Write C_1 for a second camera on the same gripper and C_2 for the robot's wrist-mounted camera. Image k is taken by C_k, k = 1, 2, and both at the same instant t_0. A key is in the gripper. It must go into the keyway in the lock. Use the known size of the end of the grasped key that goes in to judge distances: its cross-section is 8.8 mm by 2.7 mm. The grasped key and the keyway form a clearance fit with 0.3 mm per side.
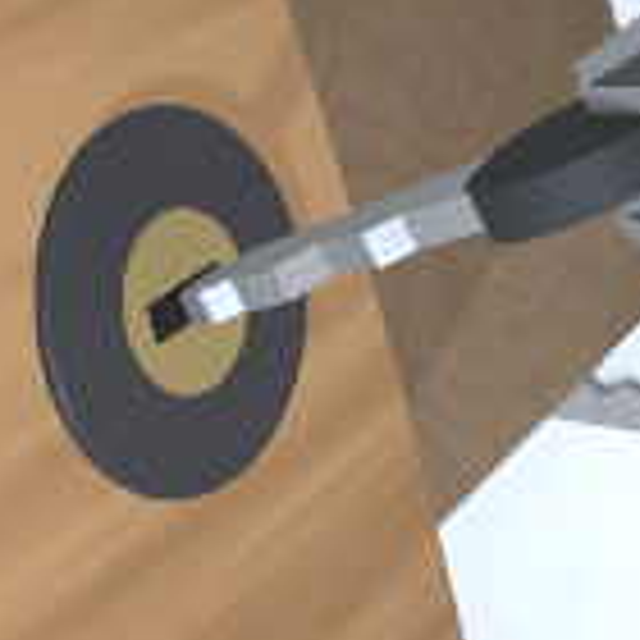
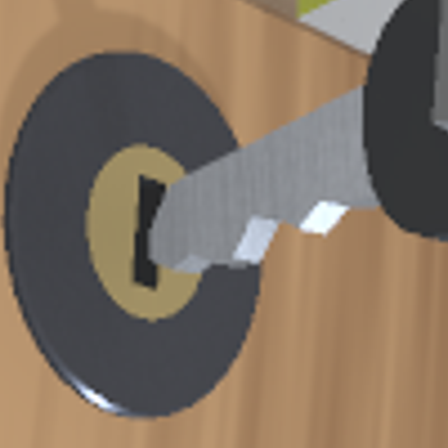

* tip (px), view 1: (195, 303)
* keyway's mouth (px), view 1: (187, 301)
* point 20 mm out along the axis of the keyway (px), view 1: (392, 293)
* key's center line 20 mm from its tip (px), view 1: (401, 225)
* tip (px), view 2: (163, 247)
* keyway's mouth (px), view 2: (148, 232)
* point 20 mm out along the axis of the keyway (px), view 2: (333, 206)
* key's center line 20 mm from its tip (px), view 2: (315, 177)
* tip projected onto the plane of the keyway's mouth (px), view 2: (142, 250)
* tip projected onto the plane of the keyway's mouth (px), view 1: (172, 304)
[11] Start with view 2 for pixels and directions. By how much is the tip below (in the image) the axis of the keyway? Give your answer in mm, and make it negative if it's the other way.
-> 1.4
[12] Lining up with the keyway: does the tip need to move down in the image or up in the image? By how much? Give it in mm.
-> 1.4 mm up
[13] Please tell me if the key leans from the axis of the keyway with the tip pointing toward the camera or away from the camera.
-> away
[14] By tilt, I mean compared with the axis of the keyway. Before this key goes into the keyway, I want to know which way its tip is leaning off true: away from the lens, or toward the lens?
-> Away from the lens
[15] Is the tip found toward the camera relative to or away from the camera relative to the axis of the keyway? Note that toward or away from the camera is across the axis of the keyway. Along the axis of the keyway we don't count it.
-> toward
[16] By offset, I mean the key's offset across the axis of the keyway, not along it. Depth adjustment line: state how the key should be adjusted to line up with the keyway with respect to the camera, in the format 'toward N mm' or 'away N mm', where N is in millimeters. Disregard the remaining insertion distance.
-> away 1.0 mm
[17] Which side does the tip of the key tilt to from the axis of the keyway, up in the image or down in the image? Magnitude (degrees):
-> 10.8° down
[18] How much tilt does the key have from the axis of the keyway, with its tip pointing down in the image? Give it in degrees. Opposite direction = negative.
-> 10.8
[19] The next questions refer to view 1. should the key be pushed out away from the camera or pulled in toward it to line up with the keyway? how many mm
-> pushed out away from the camera, 1.8 mm
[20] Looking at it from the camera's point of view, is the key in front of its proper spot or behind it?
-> front
